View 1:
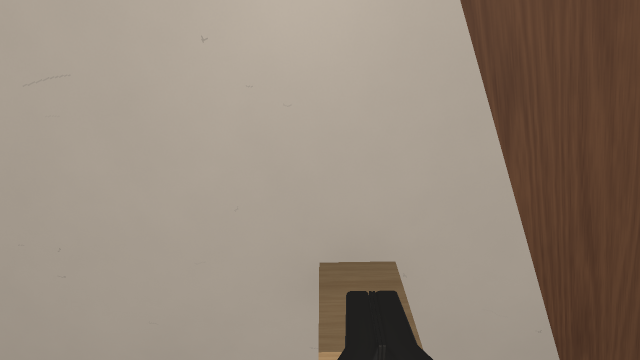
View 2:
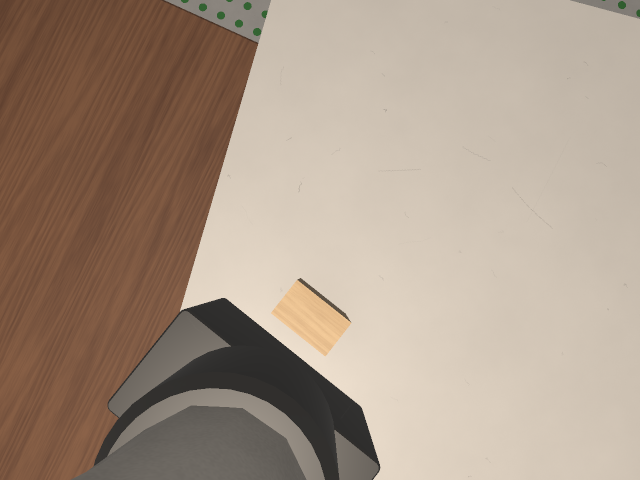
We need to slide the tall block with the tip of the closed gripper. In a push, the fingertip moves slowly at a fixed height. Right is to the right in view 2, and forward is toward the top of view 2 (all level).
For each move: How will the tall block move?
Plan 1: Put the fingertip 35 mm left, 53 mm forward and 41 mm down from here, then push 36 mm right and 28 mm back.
It slides, and turns counterclockwise by about 30° (seen from above).
